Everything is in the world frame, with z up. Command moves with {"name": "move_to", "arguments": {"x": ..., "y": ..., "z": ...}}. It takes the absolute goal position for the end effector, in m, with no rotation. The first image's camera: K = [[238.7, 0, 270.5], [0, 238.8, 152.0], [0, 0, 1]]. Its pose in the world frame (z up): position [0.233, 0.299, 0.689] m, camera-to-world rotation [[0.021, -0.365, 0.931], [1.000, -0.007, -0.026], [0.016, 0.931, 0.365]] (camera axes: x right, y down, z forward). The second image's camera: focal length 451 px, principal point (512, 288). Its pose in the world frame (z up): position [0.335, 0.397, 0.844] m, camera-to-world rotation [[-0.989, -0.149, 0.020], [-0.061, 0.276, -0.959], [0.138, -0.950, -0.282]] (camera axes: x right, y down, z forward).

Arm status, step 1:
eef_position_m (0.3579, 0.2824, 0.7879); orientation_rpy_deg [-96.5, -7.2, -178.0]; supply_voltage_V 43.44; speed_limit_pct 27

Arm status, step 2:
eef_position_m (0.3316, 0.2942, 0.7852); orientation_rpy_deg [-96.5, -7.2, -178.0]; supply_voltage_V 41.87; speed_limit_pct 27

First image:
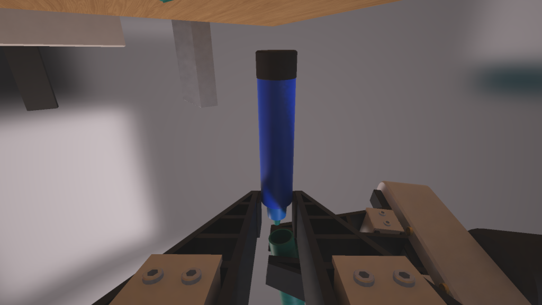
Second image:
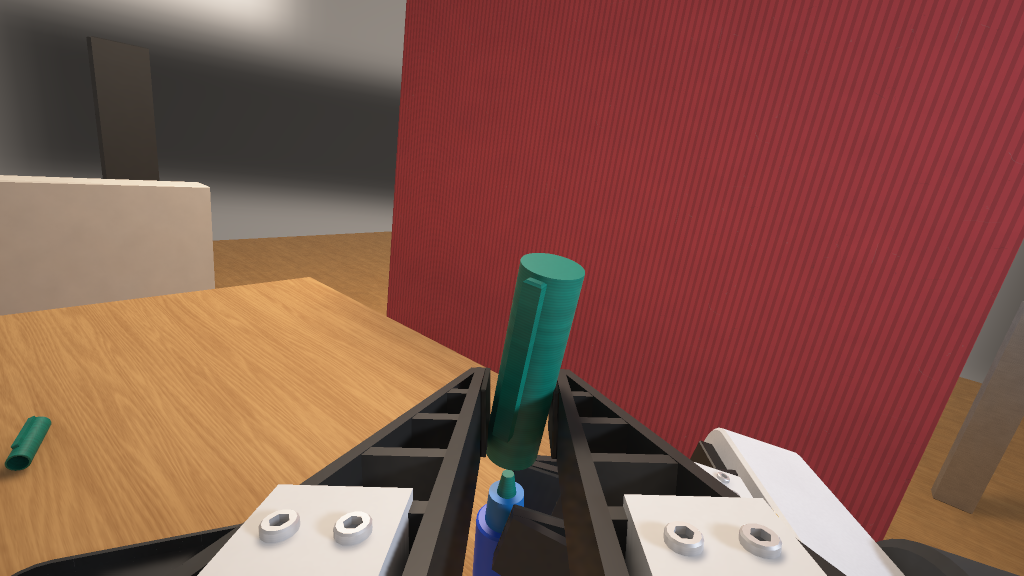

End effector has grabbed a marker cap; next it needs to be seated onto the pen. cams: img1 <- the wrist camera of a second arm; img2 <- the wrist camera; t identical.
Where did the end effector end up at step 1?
(0.3579, 0.2824, 0.7879)

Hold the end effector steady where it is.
{"name": "move_to", "arguments": {"x": 0.3316, "y": 0.2942, "z": 0.7852}}

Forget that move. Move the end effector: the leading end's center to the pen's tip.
{"name": "move_to", "arguments": {"x": 0.3313, "y": 0.2921, "z": 0.7766}}
